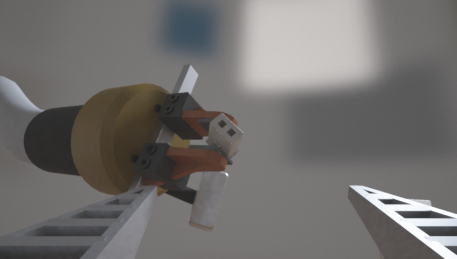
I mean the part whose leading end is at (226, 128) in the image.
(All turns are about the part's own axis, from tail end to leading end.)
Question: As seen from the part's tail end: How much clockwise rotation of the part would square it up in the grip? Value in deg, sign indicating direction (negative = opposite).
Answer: 29
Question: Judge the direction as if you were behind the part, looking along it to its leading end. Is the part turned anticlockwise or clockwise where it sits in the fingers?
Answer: anticlockwise
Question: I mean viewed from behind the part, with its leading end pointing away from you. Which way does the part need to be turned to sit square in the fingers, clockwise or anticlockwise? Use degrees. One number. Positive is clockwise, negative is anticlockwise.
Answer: 29
